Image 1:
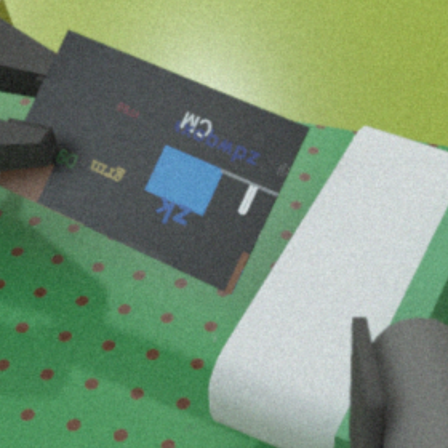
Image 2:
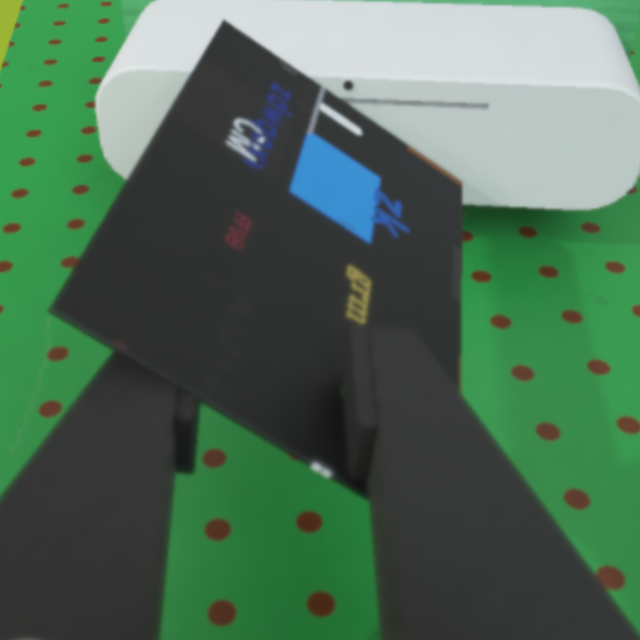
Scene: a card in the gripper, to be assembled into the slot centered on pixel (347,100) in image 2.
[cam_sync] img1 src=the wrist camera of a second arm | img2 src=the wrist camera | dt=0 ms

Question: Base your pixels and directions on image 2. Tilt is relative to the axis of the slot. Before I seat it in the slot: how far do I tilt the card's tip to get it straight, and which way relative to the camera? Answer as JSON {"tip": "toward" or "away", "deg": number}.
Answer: {"tip": "toward", "deg": 3}
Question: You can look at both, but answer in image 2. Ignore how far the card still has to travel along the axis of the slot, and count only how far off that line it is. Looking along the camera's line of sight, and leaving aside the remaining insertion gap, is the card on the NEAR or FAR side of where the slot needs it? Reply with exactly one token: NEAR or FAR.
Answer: NEAR
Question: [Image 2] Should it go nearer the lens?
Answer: No
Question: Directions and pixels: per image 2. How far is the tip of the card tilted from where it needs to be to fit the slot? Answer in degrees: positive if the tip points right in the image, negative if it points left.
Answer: +3°
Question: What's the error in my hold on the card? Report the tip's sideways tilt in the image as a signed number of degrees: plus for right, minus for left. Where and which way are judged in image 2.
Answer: 3°
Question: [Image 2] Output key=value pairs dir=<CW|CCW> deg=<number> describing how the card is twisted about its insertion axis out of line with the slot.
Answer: dir=CW deg=33
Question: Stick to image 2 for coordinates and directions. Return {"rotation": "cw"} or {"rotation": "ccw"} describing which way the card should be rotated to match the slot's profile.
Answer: {"rotation": "ccw"}
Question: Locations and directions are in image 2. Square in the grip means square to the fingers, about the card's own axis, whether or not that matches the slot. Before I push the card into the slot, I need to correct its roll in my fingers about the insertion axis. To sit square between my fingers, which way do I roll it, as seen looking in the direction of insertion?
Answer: Counterclockwise
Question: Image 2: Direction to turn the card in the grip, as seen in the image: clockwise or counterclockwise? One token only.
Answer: counterclockwise
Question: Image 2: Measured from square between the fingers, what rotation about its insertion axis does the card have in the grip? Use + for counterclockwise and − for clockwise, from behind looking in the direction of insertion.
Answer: -30°
